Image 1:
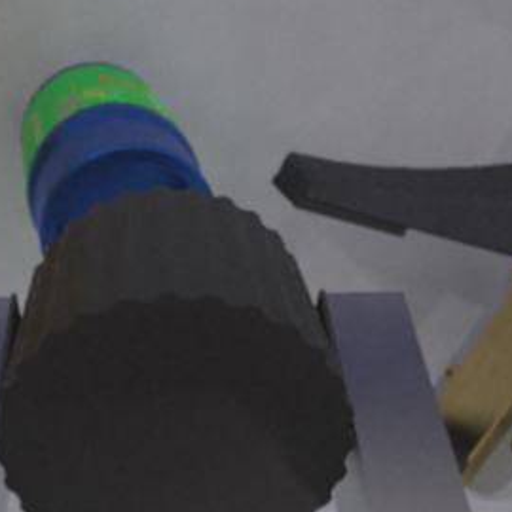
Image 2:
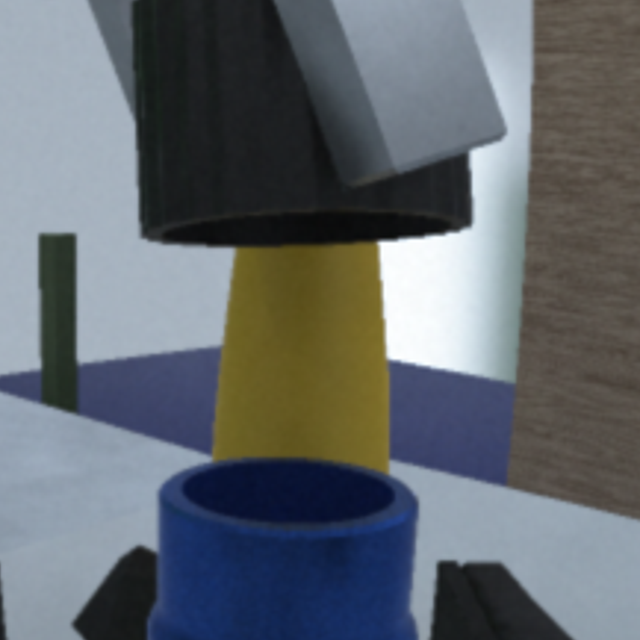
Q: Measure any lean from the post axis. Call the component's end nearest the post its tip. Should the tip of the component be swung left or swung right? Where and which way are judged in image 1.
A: It should be swung left.
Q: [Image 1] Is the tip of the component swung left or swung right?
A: It's swung right.
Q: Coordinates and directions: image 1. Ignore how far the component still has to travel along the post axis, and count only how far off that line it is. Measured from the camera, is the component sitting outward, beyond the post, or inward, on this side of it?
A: Inward
